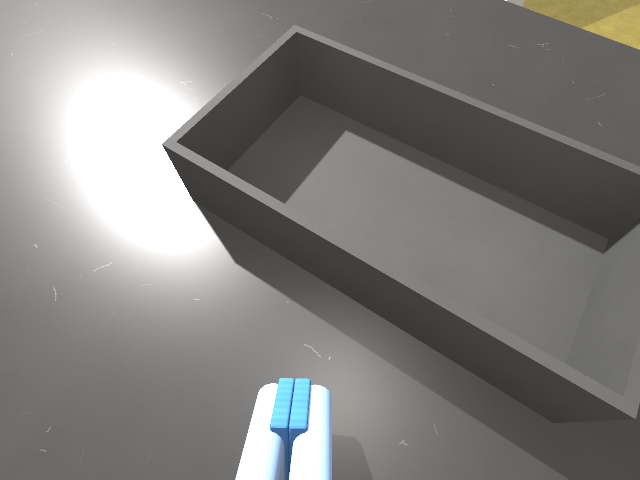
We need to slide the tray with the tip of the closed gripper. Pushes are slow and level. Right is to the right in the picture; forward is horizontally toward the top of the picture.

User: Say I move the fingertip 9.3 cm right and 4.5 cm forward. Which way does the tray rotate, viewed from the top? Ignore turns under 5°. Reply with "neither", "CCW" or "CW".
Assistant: CCW

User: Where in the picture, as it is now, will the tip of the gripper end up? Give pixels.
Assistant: [529, 285]

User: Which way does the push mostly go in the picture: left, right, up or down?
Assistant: right

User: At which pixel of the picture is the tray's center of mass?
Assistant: [402, 203]

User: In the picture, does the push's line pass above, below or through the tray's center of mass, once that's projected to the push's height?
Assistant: Below it
